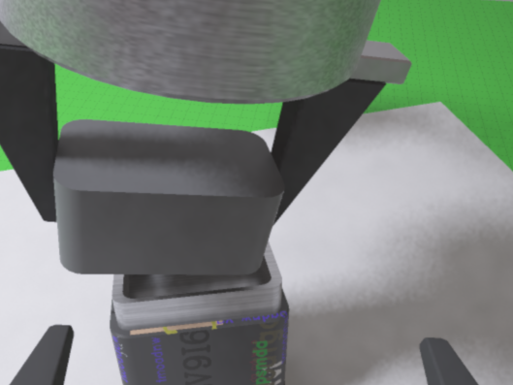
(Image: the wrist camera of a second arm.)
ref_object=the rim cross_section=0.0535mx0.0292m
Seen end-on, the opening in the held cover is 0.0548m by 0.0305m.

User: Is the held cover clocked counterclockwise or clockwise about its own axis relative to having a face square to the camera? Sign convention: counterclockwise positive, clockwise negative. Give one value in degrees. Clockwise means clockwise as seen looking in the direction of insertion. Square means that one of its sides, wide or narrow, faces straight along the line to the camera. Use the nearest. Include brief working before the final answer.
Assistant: Across its leading end, its midline runs from (62, 233) to (253, 236)
Square to the camera, that would run from (64, 223) to (255, 245)
So it's rolled about 8° counterclockwise
=> 8
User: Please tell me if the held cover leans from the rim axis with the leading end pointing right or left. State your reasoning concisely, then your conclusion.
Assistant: Leading end at (162, 235)
20 mm back along its center line: (168, 181)
If it were straight, that would be at (154, 176)
The difference has a component of 13.0 px right
At about 3.55 px/mm, that's 13.0 / 3.55 = 3.7 mm
Its back end leans asin(3.7 / 20) = 11° that way, so its leading end points left
=> Left
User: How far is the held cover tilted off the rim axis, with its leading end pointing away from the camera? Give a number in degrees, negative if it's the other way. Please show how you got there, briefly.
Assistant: Leading end at (162, 235)
20 mm back along its center line: (168, 181)
If it were straight, that would be at (154, 176)
The difference has a component of 4.4 px toward the camera
At about 1.61 px/mm, that's 4.4 / 1.61 = 2.7 mm
Its back end leans asin(2.7 / 20) = 8° that way, so its leading end points away from the camera
=> 8
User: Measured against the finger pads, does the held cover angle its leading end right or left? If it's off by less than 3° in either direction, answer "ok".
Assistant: ok
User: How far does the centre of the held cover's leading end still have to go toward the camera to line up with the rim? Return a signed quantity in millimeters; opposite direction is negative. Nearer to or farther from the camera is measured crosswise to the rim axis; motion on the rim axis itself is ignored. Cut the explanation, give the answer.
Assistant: -1.8
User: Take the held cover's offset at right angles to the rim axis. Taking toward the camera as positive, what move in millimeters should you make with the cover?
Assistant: -1.8 mm
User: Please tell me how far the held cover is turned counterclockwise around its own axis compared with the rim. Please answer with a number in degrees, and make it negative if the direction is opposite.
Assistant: 3
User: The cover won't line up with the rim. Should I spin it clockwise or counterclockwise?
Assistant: Spin it 3° clockwise.
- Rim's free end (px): (195, 266)
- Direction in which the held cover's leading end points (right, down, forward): [-0.16, 0.75, 0.65]
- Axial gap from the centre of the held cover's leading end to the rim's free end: 14.9 mm
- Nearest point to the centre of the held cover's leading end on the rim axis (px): (192, 228)
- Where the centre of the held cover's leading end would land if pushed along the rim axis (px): (166, 272)
